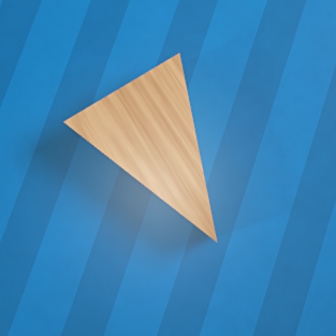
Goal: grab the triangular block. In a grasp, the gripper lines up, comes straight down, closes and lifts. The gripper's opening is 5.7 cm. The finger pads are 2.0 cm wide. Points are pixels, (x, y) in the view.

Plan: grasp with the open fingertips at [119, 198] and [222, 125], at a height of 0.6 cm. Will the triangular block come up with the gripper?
Yes
